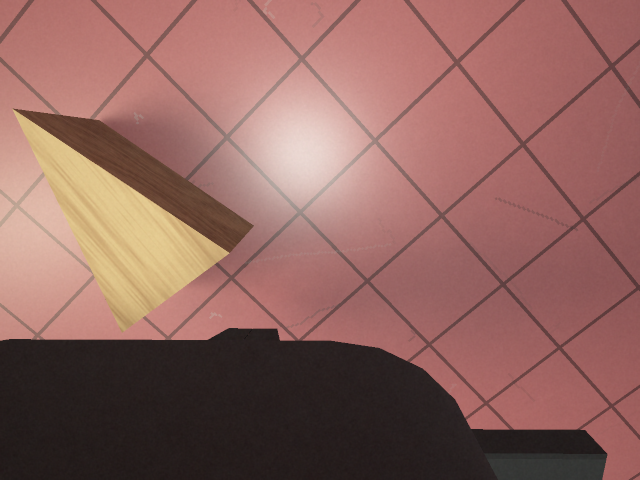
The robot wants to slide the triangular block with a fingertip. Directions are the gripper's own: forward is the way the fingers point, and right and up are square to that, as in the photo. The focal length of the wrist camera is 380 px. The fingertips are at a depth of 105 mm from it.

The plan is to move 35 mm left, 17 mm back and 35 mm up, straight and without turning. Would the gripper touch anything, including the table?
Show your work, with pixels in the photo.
Path of the gripper's tip: [253, 339] to [68, 224]
Height above the table: 16 mm to 32 mm
After 16 mm, a finger hits the triangular block at [156, 304].
Answer: Yes
